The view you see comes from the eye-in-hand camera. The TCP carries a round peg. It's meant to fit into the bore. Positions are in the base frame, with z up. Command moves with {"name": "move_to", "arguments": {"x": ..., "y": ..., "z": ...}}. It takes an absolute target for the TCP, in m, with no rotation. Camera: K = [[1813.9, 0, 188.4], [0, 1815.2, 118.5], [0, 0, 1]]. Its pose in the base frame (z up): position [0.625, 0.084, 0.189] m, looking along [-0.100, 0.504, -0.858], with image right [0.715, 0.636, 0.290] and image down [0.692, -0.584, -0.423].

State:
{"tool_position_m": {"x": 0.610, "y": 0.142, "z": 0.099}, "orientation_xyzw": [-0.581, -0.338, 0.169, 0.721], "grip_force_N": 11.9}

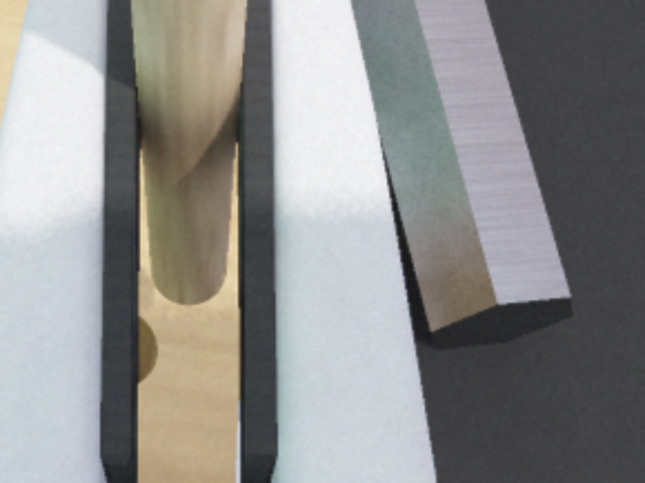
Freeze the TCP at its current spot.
{"name": "move_to", "arguments": {"x": 0.610, "y": 0.142, "z": 0.099}}
